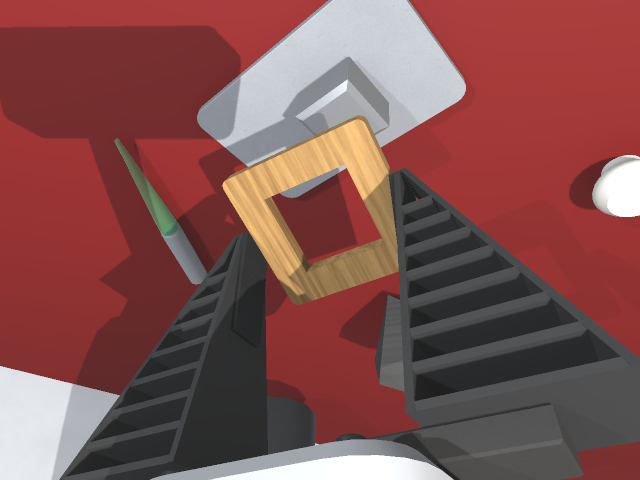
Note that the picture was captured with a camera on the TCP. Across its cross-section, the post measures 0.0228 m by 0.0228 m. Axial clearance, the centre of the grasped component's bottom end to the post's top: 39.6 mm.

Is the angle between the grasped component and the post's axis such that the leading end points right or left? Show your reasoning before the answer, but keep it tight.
Leading end at x=327, y=214
10 mm back along its center line: x=321, y=230
If it were straight, that would be at x=325, y=240
The difference has a component of 5.0 px left
At about 3.66 px/mm, that's 5.0 / 3.66 = 1.4 mm
Its rear end leans asin(1.4 / 10) = 8° that way, so its leading end points right
=> right

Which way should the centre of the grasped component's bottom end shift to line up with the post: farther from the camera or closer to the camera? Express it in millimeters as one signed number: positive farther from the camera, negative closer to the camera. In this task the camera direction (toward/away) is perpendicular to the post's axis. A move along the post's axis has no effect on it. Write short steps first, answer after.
Leading end at x=327, y=214, post at x=342, y=125
Gap along the axis ≈ 39.6 mm
Pushed straight on, it lands at x=334, y=131
Its miss has a component of 6.8 px farther from the camera
Scale that way ≈ 2.43 px/mm
Offset = 6.8 / 2.43 = 2.8 mm
=> -2.8

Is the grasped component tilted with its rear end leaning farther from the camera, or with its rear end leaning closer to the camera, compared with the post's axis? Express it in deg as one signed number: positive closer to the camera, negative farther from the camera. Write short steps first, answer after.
Leading end at x=327, y=214
10 mm back along its center line: x=321, y=230
If it were straight, that would be at x=325, y=240
The difference has a component of 8.4 px closer to the camera
At about 2.43 px/mm, that's 8.4 / 2.43 = 3.5 mm
Its rear end leans asin(3.5 / 10) = 20° that way, so its leading end points farther from the camera
=> +20

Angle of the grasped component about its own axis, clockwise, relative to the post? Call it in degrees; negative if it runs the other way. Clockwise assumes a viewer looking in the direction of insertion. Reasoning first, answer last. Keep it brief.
Across its leading end, its midline runs from x=290, y=146 to x=360, y=276
Matched to the post, that would run from x=279, y=153 to x=372, y=271
So it's rolled about 10° clockwise
=> +10

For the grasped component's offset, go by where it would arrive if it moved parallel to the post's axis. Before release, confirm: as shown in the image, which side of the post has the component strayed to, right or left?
Left

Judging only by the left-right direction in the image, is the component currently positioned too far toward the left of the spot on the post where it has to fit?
Yes

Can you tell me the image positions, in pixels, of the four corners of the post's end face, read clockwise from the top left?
x=302, y=121, x=346, y=90, x=381, y=129, x=338, y=155

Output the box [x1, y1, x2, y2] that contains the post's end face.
[302, 90, 381, 155]

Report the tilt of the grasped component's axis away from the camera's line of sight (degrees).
27

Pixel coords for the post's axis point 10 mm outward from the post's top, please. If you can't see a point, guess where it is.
x=340, y=143

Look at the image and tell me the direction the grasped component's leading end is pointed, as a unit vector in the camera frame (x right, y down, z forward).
[0.18, -0.45, 0.87]

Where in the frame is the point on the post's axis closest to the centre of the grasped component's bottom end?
x=336, y=208

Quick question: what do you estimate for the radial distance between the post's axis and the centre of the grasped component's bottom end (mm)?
3.7
